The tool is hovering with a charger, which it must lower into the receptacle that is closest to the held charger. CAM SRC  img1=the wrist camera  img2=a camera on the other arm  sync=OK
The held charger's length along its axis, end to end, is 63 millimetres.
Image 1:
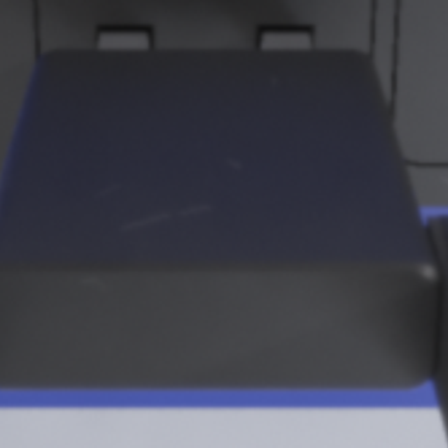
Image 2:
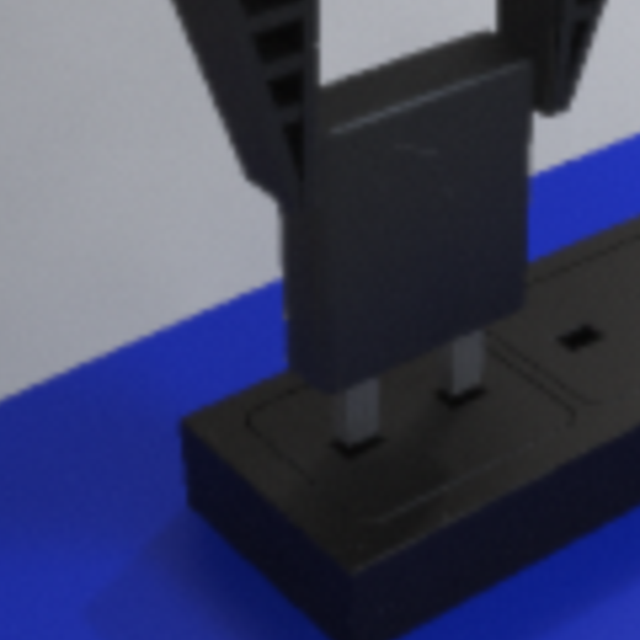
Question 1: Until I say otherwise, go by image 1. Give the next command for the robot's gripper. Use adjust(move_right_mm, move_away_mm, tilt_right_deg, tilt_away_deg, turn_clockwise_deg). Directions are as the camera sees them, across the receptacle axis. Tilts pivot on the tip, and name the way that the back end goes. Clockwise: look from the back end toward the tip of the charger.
adjust(0.0, 0.3, 0, 0, 0)
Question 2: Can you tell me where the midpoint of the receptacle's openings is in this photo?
[204, 44]
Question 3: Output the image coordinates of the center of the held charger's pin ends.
[204, 45]
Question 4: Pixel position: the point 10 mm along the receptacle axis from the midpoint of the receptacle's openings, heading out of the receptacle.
[204, 74]
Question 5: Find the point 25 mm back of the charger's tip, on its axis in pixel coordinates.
[204, 131]
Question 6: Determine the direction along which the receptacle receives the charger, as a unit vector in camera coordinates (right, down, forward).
[0.00, -0.30, 0.95]
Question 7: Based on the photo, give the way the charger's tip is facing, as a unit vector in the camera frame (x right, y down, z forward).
[0.00, -0.30, 0.95]
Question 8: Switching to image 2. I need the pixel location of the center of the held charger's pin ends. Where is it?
[408, 410]
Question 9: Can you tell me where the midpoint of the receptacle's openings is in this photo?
[409, 416]
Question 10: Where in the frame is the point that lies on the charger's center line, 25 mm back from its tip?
[408, 288]
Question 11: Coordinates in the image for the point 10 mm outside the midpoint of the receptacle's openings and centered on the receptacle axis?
[409, 369]
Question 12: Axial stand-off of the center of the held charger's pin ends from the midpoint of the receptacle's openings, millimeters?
1 mm
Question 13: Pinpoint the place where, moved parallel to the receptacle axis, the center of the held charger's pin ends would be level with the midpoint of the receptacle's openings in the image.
[409, 416]
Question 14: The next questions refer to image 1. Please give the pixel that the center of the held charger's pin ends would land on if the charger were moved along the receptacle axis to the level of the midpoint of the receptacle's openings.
[204, 42]
